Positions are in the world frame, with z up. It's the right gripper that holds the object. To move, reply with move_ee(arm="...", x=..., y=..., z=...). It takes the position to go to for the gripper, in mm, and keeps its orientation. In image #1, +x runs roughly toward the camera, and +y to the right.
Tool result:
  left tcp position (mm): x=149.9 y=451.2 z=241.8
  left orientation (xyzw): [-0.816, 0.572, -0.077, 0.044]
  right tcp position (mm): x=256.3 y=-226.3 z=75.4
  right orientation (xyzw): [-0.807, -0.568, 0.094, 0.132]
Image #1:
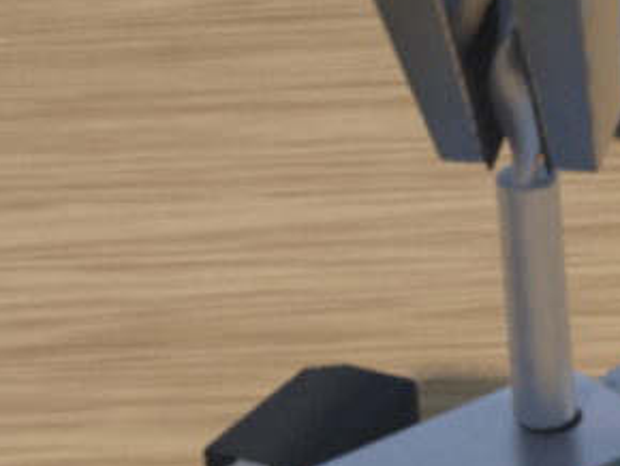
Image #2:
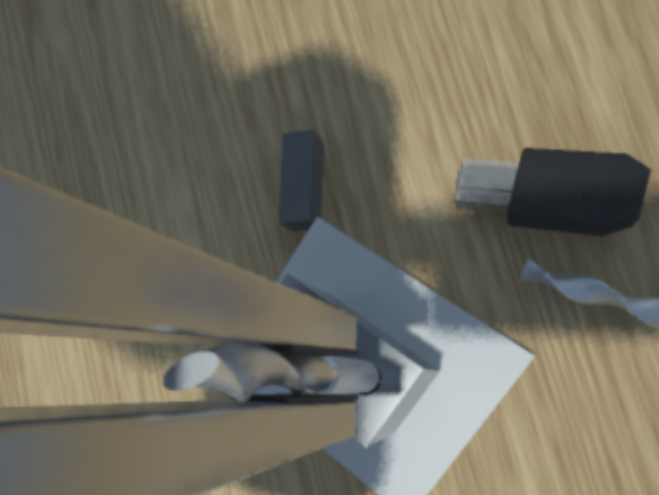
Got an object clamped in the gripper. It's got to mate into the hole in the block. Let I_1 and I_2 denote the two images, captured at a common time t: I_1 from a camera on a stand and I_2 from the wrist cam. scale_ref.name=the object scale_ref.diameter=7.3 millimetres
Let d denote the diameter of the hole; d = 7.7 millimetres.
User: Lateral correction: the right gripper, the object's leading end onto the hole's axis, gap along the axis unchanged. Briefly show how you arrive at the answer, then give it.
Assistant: Now at x=256.3 y=-226.3 z=75.4
Move by x=0.0 y=0.6 z=0.0
x: 256.3 + 0.0 = 256.3
y: -226.3 + 0.6 = -225.7
z: 75.4 + 0.0 = 75.4
=> move_ee(arm="right", x=256.3, y=-225.7, z=75.4)
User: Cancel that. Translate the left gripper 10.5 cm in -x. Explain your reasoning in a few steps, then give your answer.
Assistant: Now at x=149.9 y=451.2 z=241.8
Move by x=-105.0 y=0.0 z=0.0
x: 149.9 - 105.0 = 44.9
y: 451.2 + 0.0 = 451.2
z: 241.8 + 0.0 = 241.8
=> move_ee(arm="left", x=44.9, y=451.2, z=241.8)
